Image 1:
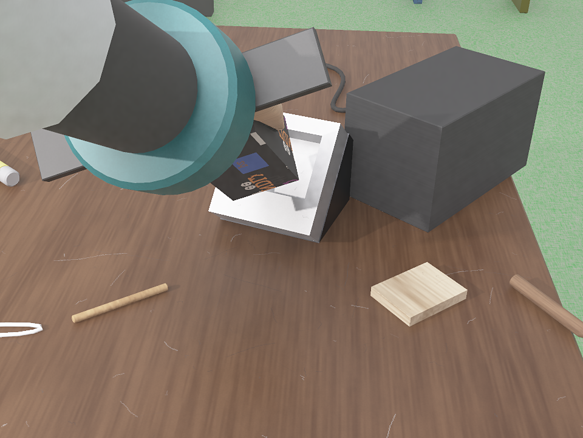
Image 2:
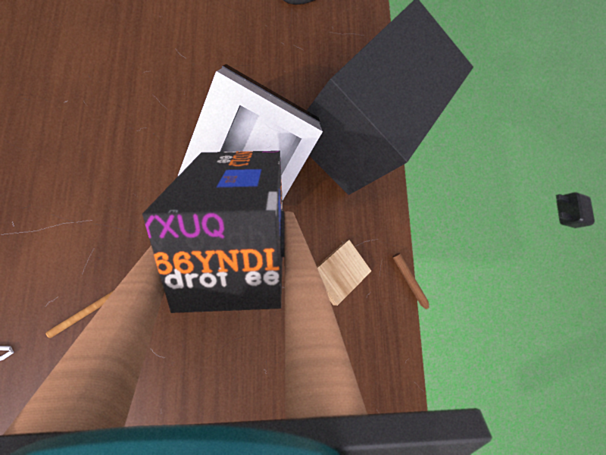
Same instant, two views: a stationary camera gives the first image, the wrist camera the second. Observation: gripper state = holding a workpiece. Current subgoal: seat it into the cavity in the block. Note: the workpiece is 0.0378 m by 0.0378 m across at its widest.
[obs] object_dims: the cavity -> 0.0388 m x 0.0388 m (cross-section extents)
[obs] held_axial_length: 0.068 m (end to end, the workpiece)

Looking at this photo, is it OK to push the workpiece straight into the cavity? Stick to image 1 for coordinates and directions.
No. Swing the workpiece's tail end 4 degrees down in the image, pivoting on its tip. Roll it 30 degrees clockwise, as seen from its tail end. Shift the workpiece 2.6 mm right and 8.2 mm up in the image. Then slide it straight in.
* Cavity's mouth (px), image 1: [282, 161]
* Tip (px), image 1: [259, 158]
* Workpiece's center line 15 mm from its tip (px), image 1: [249, 149]
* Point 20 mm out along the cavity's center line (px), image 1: [272, 151]
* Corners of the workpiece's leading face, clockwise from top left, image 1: [221, 138], [285, 117], [299, 180], [233, 201]
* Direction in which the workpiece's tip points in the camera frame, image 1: [0.29, 0.27, 0.92]
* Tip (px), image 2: [244, 188]
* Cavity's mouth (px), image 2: [257, 151]
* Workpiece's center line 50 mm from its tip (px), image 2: [228, 237]
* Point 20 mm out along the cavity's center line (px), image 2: [254, 164]
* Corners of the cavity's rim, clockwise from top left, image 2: [239, 104], [301, 138], [272, 192], [214, 164]
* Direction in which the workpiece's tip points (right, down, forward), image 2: [-0.05, -0.47, 0.88]
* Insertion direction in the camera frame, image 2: [-0.05, -0.54, 0.84]
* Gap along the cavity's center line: 34.0 mm
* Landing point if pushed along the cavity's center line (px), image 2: [250, 163]
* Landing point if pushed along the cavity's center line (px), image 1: [277, 175]
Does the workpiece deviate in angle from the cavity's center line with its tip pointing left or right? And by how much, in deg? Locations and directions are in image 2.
Right, 2 degrees
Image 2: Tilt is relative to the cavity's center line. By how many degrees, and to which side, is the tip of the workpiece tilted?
2° to the right
